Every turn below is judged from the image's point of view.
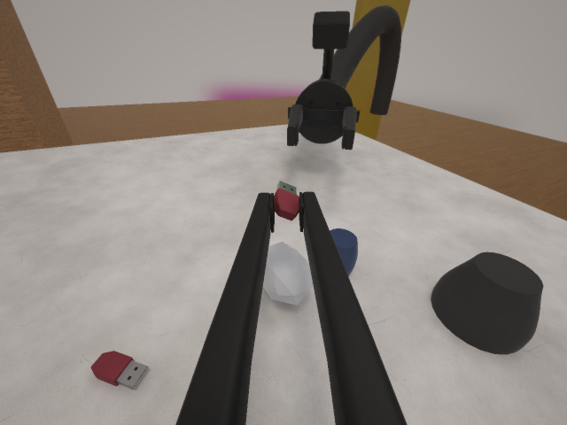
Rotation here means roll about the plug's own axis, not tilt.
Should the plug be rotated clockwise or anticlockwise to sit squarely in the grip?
anticlockwise

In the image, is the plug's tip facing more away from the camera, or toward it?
away

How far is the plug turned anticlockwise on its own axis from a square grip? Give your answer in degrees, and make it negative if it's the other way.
-25.9
